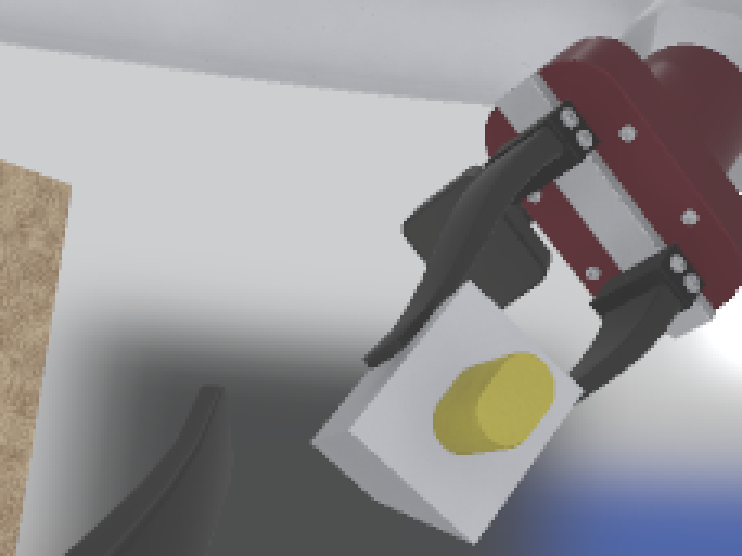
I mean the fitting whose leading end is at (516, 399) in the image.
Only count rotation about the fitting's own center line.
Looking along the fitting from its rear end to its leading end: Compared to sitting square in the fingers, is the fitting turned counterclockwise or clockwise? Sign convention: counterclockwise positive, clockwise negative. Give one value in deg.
-8.5
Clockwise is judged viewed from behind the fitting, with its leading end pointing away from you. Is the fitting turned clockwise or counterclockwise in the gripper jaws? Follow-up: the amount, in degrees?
Clockwise, 8.5 degrees
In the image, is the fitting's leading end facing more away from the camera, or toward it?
Toward
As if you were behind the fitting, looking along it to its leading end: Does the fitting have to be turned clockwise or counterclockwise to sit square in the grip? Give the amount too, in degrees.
Counterclockwise, 8.5 degrees
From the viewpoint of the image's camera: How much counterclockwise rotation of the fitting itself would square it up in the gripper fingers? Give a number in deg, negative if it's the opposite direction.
-8.5
